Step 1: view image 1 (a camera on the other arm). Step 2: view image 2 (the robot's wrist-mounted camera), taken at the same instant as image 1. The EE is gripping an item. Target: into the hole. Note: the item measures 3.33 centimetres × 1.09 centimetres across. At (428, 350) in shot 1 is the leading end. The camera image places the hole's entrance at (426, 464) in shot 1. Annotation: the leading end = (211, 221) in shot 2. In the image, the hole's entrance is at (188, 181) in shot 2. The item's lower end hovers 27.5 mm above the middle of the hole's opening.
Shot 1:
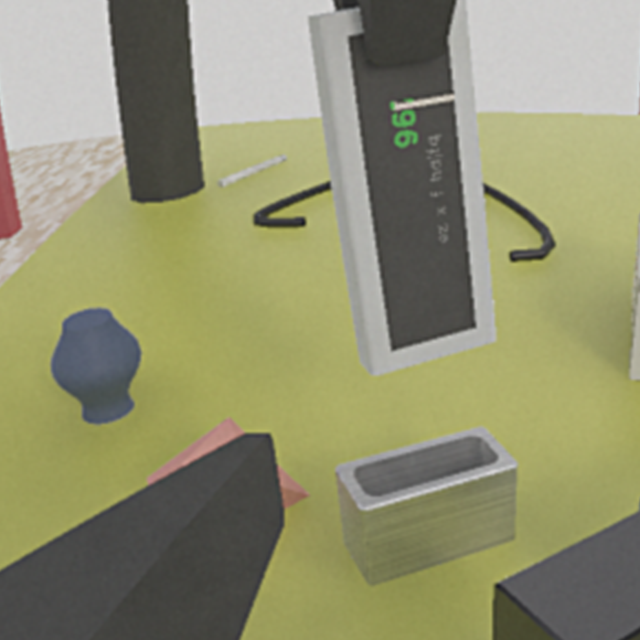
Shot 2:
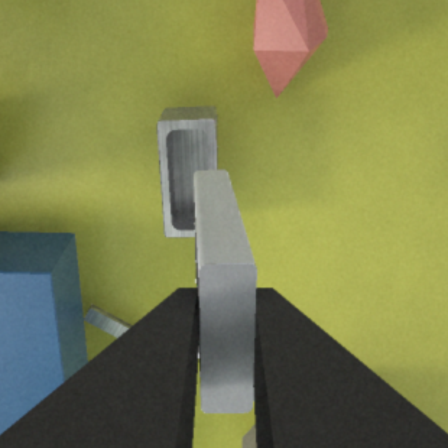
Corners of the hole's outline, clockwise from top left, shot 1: (348, 468), (478, 433), (503, 460), (368, 499)
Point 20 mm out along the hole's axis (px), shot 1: (423, 397)
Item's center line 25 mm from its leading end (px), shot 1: (416, 255)
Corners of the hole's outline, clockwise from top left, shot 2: (165, 130), (207, 128), (210, 229), (171, 230)
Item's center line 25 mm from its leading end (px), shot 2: (214, 246)
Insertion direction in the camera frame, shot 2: [0.06, -0.50, 0.86]
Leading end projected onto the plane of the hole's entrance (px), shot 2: (213, 195)
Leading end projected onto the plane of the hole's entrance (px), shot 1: (431, 442)

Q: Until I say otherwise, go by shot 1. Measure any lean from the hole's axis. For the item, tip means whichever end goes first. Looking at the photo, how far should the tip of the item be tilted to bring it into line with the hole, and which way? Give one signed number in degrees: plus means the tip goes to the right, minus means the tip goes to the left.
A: -5°

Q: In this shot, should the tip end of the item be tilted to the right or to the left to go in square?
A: It should be tilted to the left.

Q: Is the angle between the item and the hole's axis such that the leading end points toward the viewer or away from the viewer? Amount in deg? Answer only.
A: 2° toward

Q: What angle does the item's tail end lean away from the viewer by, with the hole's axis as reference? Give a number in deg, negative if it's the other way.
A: 2

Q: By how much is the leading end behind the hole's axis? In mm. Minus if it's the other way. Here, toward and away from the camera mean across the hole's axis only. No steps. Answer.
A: 10.0

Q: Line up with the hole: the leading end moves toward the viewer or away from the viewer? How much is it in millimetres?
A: 10.0 mm toward
